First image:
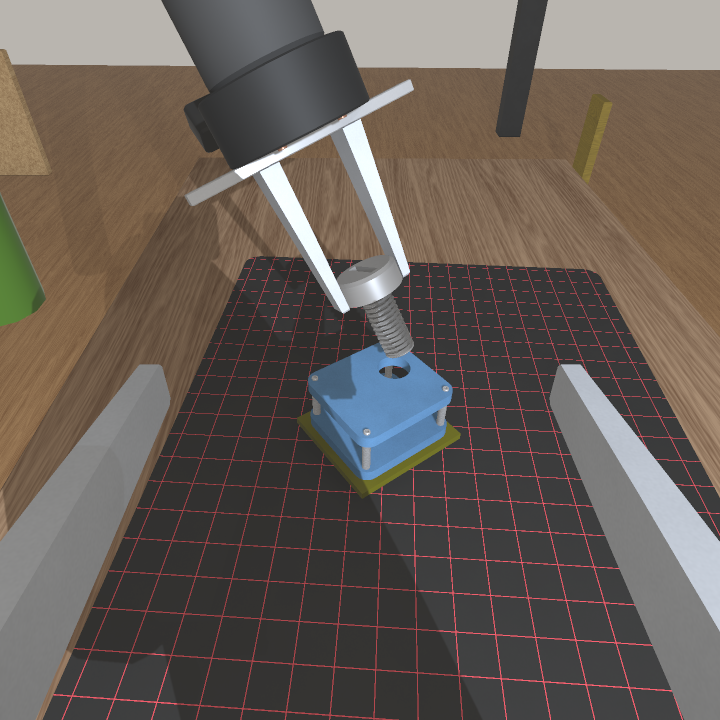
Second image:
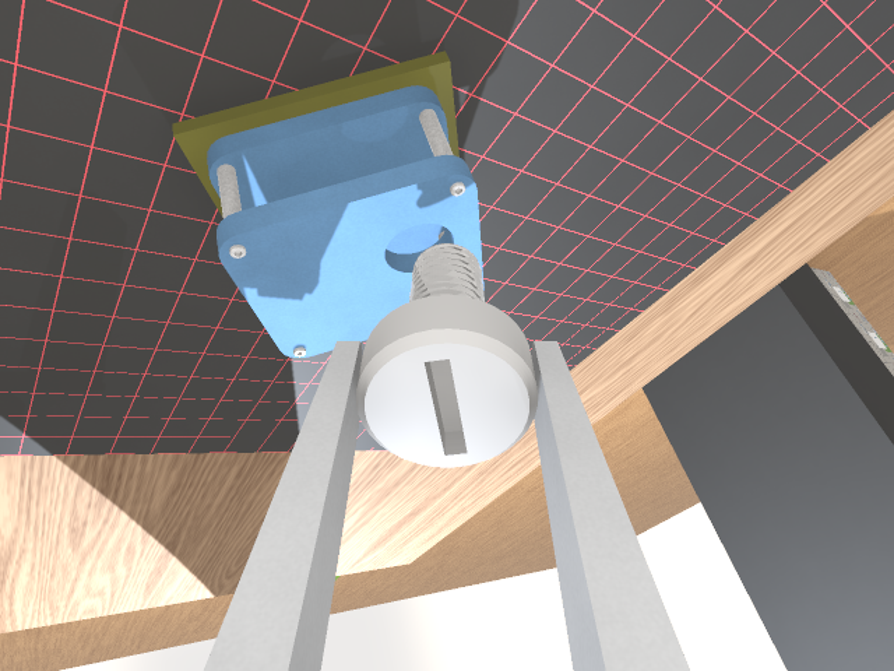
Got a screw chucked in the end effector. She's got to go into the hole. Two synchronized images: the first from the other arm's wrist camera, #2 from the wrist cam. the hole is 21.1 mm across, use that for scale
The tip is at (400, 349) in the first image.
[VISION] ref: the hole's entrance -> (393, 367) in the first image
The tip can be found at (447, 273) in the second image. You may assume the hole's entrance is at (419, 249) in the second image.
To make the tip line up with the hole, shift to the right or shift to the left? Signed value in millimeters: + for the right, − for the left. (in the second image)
-5
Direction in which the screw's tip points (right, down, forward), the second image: [0.00, -0.57, 0.82]
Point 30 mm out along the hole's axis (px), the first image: (396, 330)
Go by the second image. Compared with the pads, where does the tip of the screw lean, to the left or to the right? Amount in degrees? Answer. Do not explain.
0.0°
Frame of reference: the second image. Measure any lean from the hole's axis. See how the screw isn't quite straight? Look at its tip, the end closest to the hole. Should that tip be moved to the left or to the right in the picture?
Left
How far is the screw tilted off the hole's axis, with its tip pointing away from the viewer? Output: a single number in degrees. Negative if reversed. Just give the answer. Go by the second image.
26.1
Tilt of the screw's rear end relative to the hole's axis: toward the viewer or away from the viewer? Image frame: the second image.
Toward
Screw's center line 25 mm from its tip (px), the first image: (384, 316)
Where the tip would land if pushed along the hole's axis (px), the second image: (435, 242)
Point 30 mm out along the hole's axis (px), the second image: (448, 332)
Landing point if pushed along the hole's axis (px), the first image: (399, 363)
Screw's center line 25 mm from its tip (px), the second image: (447, 322)
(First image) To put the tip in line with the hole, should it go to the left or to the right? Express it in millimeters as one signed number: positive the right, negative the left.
-3
